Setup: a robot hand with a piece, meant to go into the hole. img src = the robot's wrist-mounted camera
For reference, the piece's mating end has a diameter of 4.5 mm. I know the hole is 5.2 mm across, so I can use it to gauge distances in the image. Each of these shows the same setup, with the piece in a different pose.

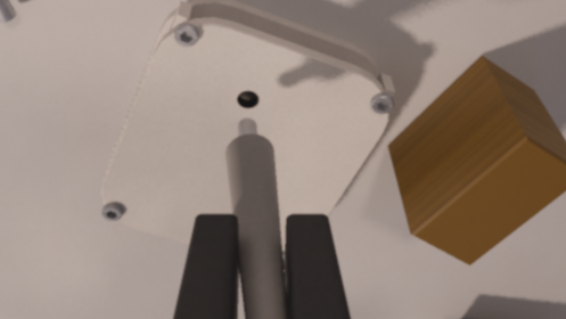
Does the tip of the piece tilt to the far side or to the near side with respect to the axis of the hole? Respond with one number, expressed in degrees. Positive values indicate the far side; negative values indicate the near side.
4
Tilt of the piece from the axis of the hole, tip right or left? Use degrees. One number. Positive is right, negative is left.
-5
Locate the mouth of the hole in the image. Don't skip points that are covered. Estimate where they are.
[248, 99]
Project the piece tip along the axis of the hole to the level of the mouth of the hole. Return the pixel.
[247, 96]

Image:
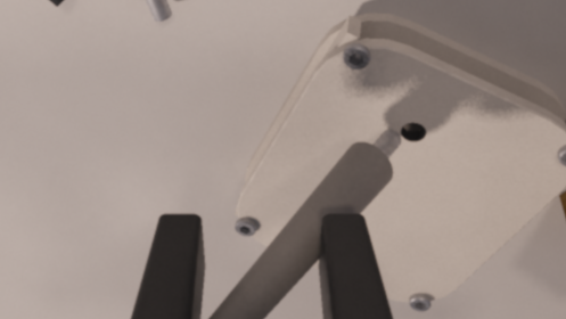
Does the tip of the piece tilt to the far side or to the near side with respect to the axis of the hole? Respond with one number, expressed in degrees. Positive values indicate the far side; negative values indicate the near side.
5
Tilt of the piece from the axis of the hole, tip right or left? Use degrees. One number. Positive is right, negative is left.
26
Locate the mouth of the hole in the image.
[413, 132]
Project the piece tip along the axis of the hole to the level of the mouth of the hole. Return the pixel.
[392, 131]

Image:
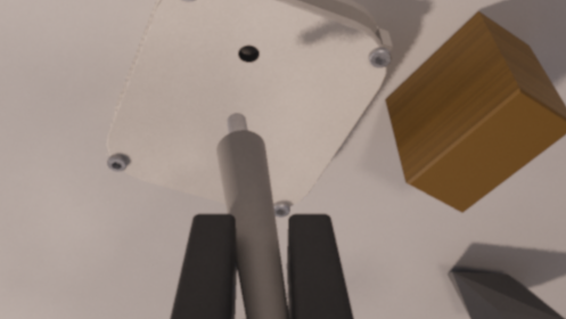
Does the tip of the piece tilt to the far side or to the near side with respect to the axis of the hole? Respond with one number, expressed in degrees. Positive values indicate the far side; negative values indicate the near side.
5
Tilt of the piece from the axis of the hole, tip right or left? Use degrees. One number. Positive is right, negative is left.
-7
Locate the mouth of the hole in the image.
[248, 54]
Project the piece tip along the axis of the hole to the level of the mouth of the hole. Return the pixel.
[239, 66]

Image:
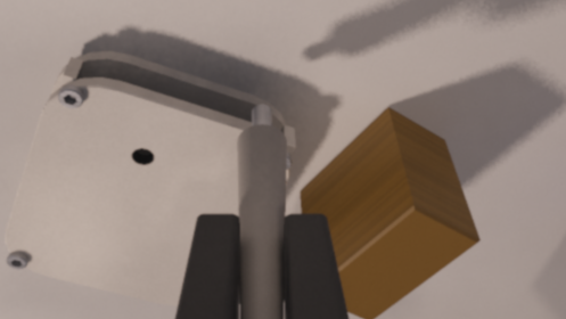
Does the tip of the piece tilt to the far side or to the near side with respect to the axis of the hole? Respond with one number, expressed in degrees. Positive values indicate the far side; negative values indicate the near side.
0
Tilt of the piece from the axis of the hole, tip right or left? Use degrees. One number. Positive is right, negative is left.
0
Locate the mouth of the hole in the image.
[143, 156]
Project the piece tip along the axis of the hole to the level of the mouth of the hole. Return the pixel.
[261, 110]

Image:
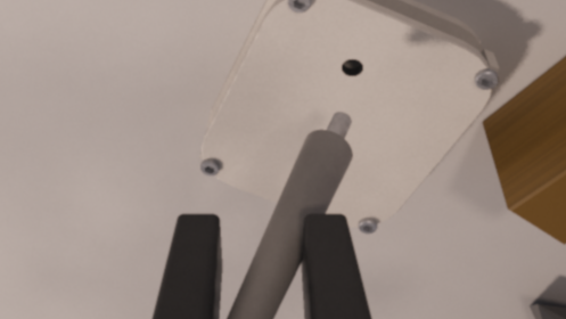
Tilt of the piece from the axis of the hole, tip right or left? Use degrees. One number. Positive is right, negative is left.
17
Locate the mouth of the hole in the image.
[352, 67]
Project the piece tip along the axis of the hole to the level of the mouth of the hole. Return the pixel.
[341, 63]
